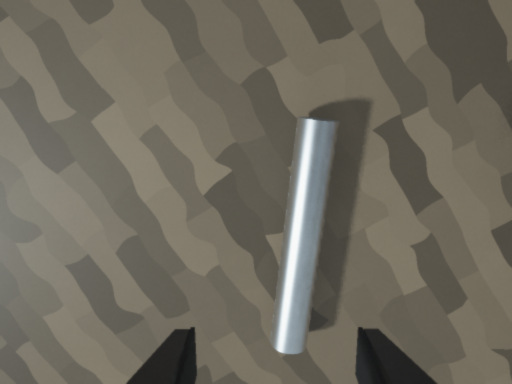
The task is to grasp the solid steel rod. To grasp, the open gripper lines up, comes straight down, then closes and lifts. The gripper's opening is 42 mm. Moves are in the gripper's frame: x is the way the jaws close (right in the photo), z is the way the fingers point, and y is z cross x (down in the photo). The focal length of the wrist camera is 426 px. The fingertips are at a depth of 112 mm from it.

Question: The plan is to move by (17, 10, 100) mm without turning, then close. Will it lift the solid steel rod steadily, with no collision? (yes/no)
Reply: no

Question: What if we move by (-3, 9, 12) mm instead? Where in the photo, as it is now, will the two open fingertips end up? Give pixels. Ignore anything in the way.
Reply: (192, 350) and (334, 350)

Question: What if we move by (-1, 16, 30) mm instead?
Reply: (208, 338) and (332, 338)

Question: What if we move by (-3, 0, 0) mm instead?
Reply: (185, 350) and (345, 350)

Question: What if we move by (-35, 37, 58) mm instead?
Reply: (135, 345) and (235, 345)
